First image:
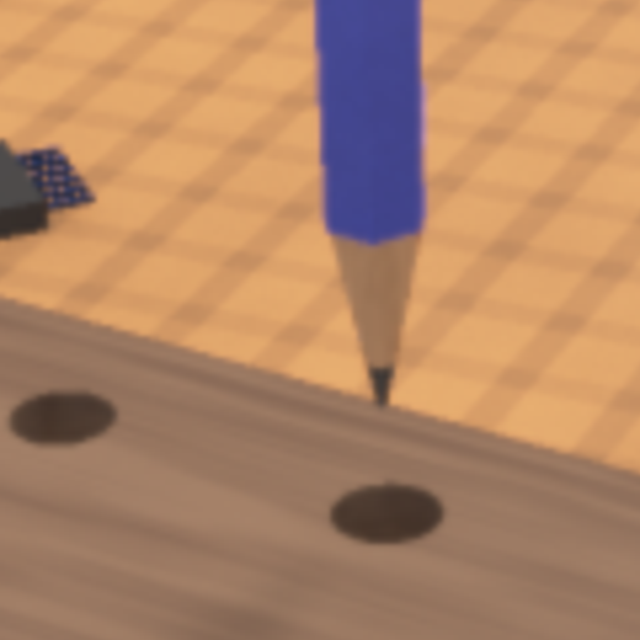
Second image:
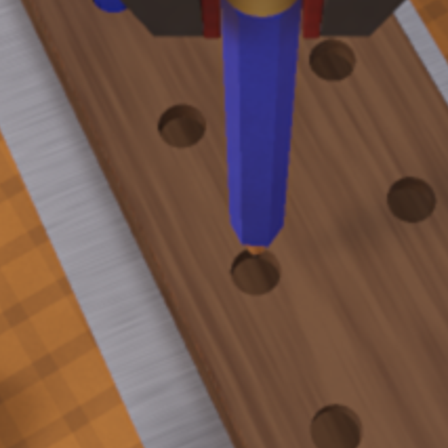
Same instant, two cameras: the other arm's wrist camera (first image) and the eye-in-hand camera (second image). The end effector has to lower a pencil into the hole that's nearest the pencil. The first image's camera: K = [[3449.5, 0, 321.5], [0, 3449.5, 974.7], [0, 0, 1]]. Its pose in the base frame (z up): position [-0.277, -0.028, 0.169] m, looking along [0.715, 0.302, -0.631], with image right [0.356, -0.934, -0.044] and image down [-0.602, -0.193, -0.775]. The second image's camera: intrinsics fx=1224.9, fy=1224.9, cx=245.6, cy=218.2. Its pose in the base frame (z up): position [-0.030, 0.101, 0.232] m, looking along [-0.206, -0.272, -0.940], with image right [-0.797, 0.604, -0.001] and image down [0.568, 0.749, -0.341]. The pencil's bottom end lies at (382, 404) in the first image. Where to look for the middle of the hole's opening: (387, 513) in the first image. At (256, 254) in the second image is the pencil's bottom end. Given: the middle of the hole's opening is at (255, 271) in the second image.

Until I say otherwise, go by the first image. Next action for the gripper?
It's lined up and straight, so guide it straight in.
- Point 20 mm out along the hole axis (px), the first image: (378, 273)
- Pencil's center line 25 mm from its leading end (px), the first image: (370, 85)
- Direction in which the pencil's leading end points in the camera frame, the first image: [0.04, 0.77, 0.63]
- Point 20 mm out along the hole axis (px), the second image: (256, 232)
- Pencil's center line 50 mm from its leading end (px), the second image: (258, 129)
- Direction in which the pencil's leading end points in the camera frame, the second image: [0.00, 0.34, 0.94]
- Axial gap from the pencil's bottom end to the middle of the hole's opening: 0.009 m
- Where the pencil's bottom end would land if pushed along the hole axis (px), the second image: (255, 272)
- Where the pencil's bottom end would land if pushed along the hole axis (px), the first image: (386, 512)
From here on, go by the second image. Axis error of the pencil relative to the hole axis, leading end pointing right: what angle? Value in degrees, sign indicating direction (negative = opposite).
+0.1
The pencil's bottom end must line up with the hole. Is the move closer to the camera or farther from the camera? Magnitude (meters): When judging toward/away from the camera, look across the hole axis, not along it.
0.000 m
